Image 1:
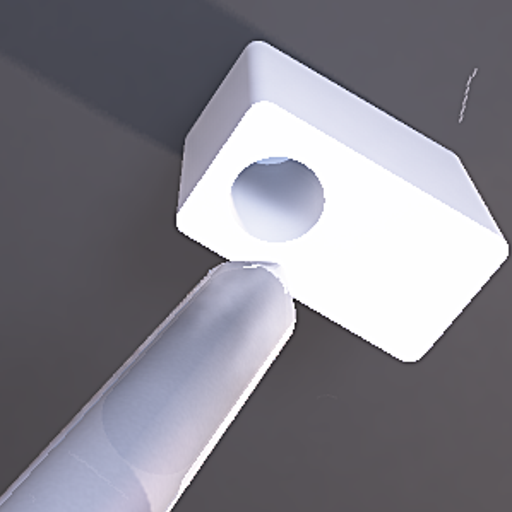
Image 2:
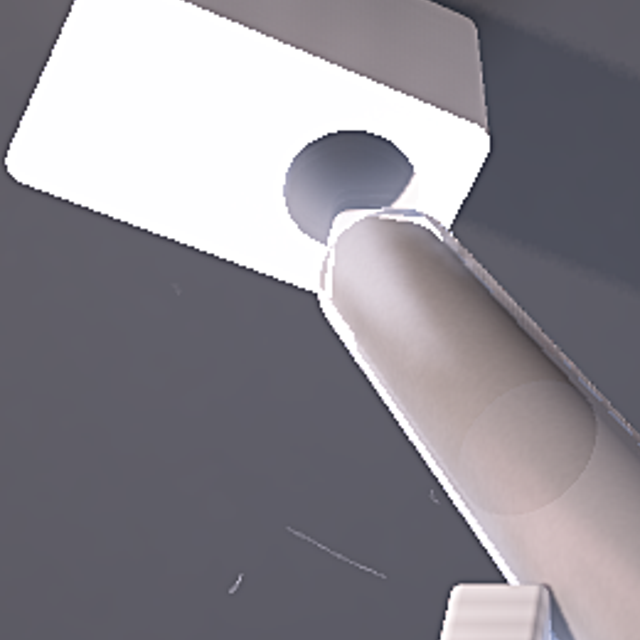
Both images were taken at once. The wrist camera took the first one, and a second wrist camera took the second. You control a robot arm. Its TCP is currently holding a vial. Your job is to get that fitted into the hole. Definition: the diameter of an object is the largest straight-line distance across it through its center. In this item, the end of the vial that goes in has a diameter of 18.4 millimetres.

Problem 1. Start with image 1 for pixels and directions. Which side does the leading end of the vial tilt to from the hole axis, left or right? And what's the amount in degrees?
right, 20 degrees
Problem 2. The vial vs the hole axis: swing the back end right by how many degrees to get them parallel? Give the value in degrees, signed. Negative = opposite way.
20
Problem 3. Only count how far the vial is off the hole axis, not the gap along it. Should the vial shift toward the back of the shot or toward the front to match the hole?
Toward the front
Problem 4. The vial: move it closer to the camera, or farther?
Closer
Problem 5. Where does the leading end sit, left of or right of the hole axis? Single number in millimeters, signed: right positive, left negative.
-1.9
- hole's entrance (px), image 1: (276, 200)
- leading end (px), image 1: (274, 272)
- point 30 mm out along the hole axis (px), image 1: (283, 261)
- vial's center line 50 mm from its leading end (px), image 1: (175, 395)
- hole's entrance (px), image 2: (351, 190)
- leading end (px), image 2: (349, 225)
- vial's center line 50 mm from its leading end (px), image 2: (491, 401)
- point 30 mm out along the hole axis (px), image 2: (342, 285)
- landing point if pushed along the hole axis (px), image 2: (355, 155)
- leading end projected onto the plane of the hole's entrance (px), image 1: (269, 224)
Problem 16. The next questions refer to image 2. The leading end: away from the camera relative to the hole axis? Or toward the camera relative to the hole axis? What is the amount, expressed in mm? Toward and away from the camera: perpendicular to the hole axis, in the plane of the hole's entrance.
toward, 5.7 mm
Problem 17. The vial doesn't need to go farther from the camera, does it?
Yes, it does.
